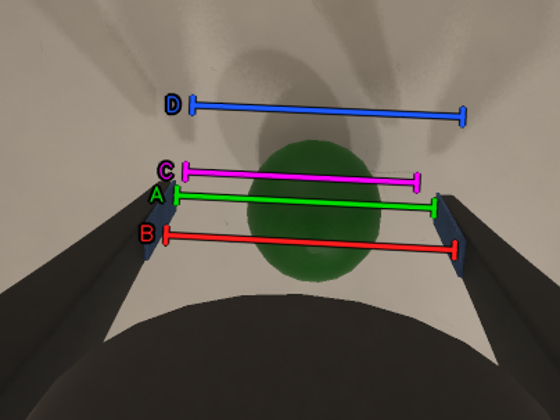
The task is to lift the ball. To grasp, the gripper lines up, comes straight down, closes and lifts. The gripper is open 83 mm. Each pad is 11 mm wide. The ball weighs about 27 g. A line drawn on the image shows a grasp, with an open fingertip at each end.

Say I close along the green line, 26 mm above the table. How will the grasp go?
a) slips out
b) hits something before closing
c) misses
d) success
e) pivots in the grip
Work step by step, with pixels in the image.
Open fingertips: [176, 195] and [434, 208]
Way in: clear.
The fingers overlap it by 18 mm from their tips.
Width at the pads: 42 mm
Once gripped, the pads press on it about 10° from head-on.
Weight: about 27 g
Center of mass: [313, 207], 4 mm horizontally from the middle of where it's gripped
The pads can hold that.
Answer: d
